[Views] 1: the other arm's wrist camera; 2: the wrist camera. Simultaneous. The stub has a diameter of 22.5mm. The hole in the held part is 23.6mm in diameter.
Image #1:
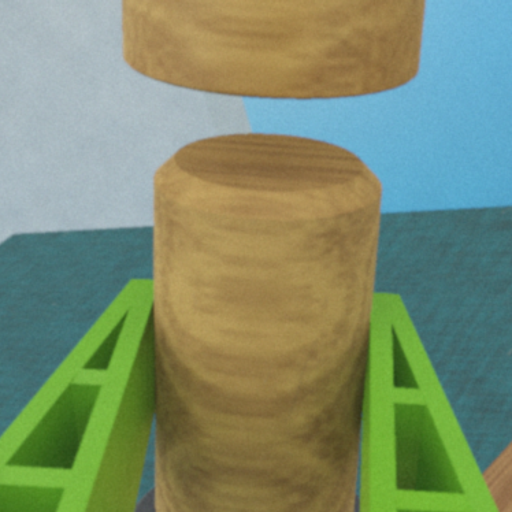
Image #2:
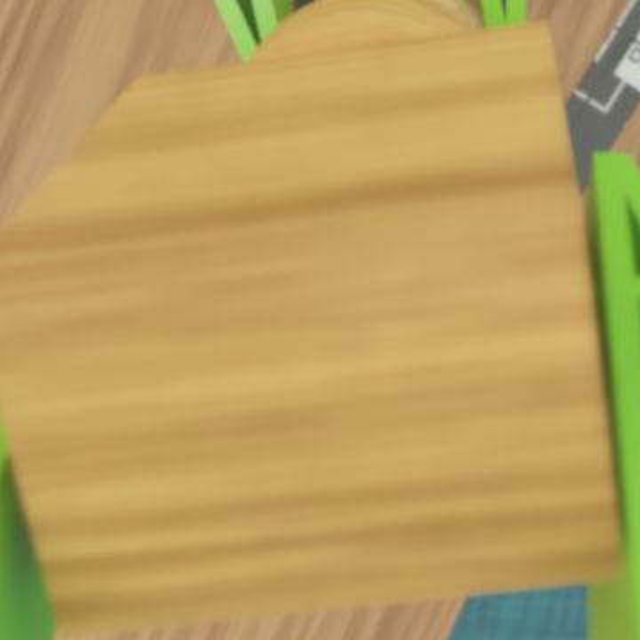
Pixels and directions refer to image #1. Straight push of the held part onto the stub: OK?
Yes. It's lined up and straight, so slide it straight on.
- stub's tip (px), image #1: (269, 160)
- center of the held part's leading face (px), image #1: (271, 62)
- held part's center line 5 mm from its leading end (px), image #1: (273, 7)
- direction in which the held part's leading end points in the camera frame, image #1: [-0.05, 0.89, 0.46]
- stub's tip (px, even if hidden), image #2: (382, 111)
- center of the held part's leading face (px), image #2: (376, 133)
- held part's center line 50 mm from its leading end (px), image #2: (322, 352)
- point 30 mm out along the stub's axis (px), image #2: (358, 207)
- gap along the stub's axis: 9.6 mm
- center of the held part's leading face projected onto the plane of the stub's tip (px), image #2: (383, 107)
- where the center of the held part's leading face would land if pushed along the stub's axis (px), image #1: (267, 161)
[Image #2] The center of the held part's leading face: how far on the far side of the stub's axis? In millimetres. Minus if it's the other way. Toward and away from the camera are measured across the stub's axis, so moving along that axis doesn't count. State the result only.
-0.4
